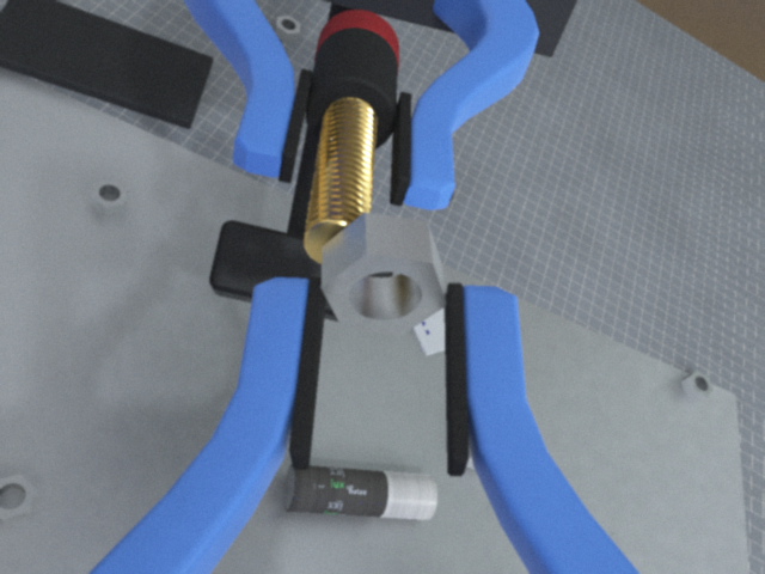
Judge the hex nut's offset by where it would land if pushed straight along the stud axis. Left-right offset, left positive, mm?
-7.2 mm

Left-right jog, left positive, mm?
7.2 mm

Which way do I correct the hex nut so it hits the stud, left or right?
left

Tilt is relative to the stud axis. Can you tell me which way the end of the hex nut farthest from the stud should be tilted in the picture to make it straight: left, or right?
Left

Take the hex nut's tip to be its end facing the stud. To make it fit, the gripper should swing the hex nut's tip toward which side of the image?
Right
